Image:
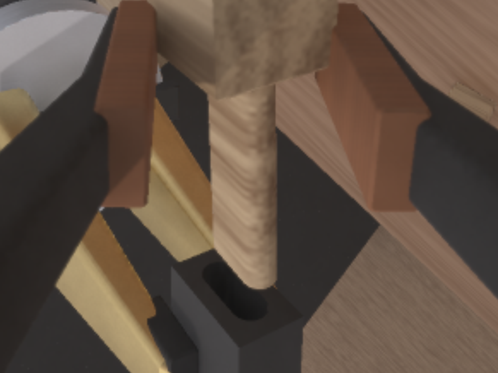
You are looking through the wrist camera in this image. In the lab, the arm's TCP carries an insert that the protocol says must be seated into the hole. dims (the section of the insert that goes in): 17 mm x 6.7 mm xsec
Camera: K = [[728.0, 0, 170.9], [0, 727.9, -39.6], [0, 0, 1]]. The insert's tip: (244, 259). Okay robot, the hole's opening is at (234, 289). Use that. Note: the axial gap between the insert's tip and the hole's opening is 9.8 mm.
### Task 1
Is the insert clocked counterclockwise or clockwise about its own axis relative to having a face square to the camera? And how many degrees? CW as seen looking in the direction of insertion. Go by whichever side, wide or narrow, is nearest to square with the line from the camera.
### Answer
counterclockwise, 32 deg
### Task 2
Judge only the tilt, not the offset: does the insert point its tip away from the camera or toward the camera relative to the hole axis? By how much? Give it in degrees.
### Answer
away, 1 deg
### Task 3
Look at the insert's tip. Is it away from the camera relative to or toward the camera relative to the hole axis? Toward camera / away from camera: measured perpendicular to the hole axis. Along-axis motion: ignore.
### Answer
toward
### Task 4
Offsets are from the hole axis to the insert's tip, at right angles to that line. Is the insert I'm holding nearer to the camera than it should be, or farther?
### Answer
It's nearer than it should be.
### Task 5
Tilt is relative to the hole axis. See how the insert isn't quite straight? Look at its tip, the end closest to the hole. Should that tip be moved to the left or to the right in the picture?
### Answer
Left
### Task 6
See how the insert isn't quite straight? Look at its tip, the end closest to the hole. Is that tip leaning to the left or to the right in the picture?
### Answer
Right
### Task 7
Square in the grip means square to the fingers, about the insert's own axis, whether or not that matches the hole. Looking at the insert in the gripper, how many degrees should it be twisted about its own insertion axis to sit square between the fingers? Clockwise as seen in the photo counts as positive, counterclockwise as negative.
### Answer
28°
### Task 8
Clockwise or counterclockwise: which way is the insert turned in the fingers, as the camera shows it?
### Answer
counterclockwise
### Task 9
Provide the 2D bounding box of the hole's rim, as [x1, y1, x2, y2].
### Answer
[202, 261, 268, 320]
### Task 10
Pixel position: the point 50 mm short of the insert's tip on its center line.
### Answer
(238, 25)
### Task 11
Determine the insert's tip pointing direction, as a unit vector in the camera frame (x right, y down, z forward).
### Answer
[0.05, 0.95, 0.31]
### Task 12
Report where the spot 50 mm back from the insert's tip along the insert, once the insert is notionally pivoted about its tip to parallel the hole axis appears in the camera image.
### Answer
(249, 23)
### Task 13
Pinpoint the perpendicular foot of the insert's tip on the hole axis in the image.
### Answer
(234, 249)
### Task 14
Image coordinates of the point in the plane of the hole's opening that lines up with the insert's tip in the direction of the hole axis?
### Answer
(243, 300)
